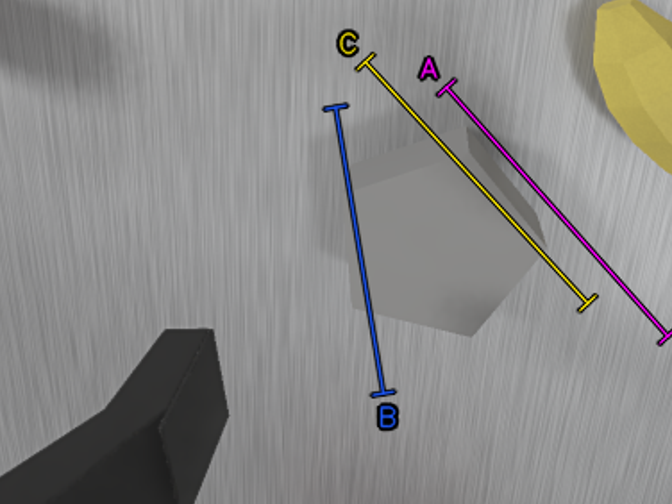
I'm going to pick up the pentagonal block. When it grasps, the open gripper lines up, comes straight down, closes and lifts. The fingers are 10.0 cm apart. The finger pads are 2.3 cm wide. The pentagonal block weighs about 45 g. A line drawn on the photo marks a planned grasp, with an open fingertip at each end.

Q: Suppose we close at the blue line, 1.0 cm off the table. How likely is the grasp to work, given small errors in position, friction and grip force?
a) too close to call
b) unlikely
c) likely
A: c
